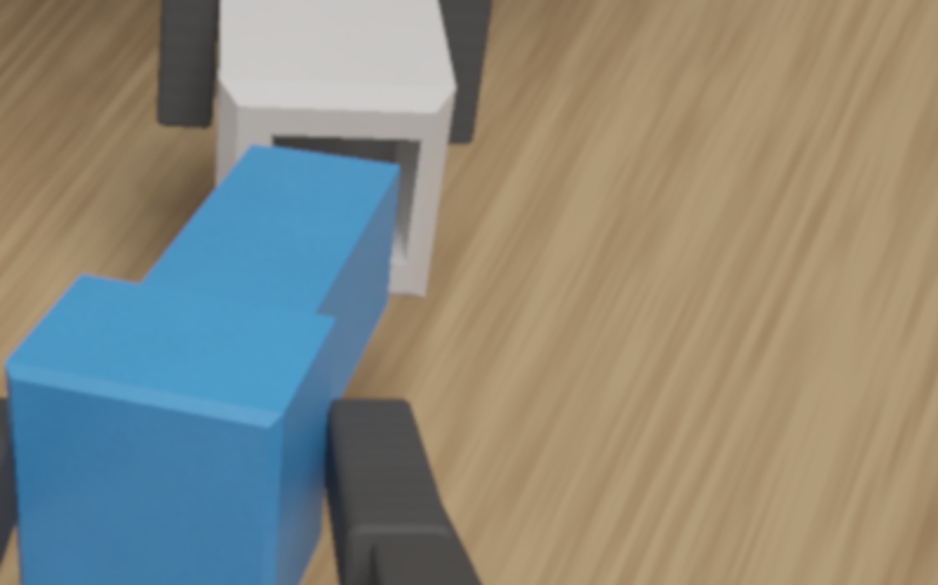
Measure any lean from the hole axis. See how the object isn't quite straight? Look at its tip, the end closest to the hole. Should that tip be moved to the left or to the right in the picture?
Left
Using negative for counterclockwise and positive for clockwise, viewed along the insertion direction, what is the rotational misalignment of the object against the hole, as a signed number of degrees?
-2.0°
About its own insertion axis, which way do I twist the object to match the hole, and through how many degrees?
Clockwise, through 2.0 degrees.
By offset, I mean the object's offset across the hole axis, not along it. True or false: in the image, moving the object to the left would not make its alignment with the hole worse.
False
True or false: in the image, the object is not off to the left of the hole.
False
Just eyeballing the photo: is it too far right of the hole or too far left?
It's too far left.
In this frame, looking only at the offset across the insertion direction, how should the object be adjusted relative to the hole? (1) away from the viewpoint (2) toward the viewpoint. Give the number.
1
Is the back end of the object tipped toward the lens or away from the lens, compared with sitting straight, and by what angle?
Toward the lens, 9.9°
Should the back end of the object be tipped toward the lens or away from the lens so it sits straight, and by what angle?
Away from the lens, 9.9°
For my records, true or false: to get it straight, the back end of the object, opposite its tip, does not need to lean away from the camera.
False
